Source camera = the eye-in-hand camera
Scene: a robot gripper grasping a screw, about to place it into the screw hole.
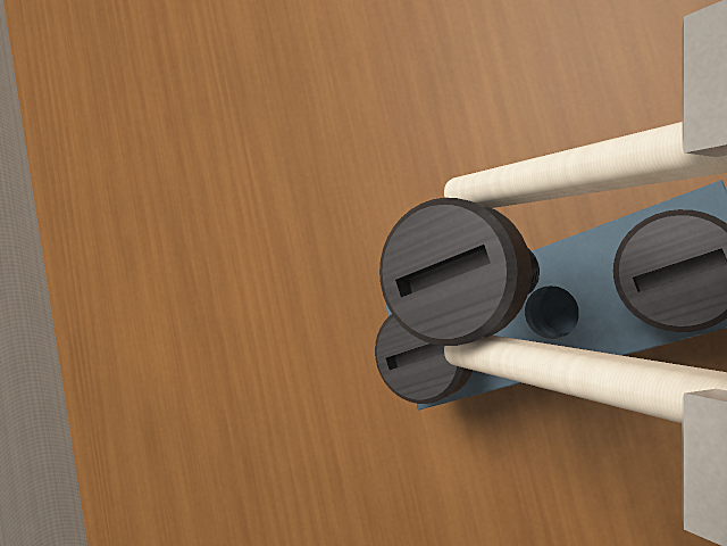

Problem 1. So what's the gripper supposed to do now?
Shift the screw 5 mm right and 13 mm down in the image. Then slide it straight in.
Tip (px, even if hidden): x=511, y=271
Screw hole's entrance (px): x=551, y=312
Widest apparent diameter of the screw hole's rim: 55 px
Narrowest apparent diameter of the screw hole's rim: 52 px
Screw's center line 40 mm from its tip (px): x=456, y=271
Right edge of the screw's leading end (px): x=538, y=271
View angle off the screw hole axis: 13 deg
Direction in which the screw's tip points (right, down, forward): [0.51, 0.00, 0.86]
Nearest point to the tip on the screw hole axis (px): x=529, y=318
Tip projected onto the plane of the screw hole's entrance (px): x=535, y=271
